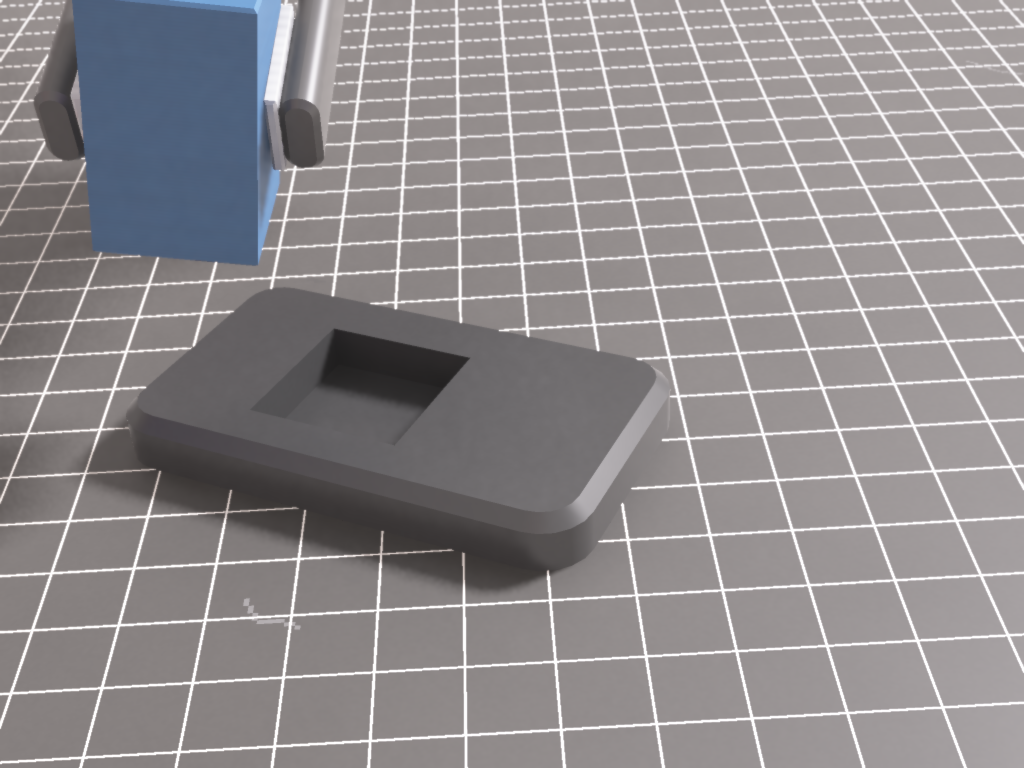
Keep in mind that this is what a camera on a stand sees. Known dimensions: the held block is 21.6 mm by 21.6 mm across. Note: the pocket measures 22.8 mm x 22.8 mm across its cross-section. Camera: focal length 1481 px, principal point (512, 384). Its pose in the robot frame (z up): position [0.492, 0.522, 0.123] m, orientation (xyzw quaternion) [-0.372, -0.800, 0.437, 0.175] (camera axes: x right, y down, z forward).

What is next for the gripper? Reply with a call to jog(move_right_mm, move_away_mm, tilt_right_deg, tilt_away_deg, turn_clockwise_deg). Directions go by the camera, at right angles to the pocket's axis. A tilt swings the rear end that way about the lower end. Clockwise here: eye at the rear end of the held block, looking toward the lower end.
jog(19.9, -13.3, -7, 5, 25)
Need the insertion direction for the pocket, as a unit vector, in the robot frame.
[0.00, 0.00, -1.00]
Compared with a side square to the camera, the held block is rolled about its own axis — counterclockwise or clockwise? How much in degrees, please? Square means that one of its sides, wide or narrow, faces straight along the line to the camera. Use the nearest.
11.1 degrees clockwise
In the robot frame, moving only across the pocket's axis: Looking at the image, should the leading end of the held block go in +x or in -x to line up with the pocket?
-x
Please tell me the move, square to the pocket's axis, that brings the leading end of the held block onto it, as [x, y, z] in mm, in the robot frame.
[-8.0, 22.6, 0.0]
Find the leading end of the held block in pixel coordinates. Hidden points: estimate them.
(190, 218)
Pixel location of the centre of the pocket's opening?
(362, 383)
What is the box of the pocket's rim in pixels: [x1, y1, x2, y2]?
[249, 328, 470, 445]
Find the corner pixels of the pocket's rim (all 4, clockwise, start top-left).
(249, 409), (333, 328), (470, 357), (394, 445)
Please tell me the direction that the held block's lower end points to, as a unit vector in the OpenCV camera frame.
[-0.10, 0.79, 0.61]
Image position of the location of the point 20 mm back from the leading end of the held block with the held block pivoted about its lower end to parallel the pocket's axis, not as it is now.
(164, 81)
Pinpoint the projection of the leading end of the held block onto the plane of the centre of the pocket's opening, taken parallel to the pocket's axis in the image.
(215, 354)
